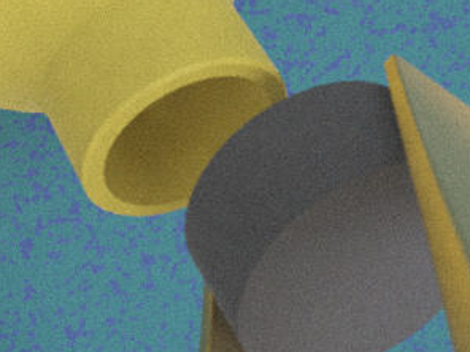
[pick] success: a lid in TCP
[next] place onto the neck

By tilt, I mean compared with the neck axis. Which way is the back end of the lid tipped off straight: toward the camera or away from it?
The back end is tipped toward the camera.

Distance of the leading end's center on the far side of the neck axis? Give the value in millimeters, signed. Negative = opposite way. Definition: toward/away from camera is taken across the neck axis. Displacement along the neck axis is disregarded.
7

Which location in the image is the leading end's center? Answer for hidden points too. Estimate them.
x=306, y=188

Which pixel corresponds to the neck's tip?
x=189, y=143

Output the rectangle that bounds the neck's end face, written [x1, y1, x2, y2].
[88, 64, 285, 215]

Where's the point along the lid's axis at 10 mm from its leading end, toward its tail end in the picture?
x=344, y=240

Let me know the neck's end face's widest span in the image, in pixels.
218

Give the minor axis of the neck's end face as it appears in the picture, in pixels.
120

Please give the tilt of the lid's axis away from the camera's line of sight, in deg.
52

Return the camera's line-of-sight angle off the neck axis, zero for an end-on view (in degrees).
57

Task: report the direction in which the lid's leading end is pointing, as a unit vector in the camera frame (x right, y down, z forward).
[-0.41, -0.56, 0.72]

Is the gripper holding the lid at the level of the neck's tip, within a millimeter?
No

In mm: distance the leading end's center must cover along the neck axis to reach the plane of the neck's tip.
11 mm

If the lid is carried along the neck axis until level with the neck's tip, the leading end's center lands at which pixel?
x=268, y=130
